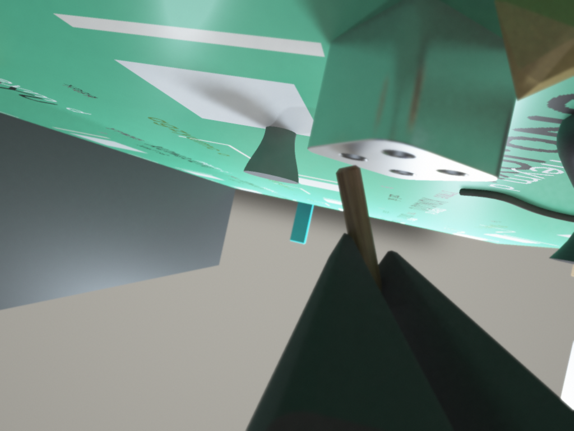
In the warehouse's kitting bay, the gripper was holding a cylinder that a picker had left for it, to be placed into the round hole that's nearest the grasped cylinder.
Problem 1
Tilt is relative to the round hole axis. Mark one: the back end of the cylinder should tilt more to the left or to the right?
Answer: left

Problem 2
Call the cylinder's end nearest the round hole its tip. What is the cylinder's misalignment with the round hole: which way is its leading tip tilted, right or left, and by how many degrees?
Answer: Left, 23 degrees

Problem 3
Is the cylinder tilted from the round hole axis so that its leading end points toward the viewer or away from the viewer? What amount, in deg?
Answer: toward, 11°

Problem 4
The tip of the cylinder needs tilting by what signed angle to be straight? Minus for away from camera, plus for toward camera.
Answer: -11°

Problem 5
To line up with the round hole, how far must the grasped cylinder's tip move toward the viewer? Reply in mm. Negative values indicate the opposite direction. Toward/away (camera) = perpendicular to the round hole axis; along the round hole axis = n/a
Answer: 2

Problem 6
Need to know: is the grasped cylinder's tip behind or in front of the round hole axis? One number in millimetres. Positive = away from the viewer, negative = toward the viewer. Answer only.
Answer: 2
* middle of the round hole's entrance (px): (353, 157)
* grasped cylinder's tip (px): (347, 166)
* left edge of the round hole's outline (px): (340, 154)
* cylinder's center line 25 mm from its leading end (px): (362, 244)
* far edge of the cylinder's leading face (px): (346, 166)
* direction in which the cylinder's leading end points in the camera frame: [-0.21, -0.97, -0.12]
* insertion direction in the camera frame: [0.21, -0.98, 0.00]
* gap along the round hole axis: 3 mm
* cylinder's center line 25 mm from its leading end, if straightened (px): (329, 246)
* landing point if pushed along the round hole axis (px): (349, 157)
